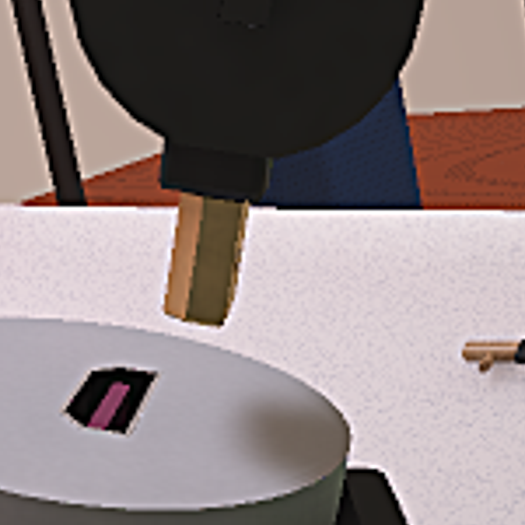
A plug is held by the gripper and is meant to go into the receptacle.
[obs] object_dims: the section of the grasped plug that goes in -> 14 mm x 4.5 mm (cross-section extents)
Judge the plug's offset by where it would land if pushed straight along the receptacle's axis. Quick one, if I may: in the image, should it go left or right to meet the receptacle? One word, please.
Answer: left
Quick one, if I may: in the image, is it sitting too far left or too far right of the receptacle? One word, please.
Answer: right
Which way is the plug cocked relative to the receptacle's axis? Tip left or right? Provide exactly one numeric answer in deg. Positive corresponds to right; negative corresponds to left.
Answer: -1
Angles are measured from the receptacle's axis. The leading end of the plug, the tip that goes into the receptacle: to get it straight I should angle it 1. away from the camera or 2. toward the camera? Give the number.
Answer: 1
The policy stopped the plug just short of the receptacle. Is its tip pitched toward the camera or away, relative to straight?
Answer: Its tip is pitched toward the camera.
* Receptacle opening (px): (110, 396)
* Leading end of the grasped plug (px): (199, 309)
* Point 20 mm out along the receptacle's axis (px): (143, 138)
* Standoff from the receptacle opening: 8 mm
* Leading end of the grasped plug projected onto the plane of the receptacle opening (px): (184, 408)
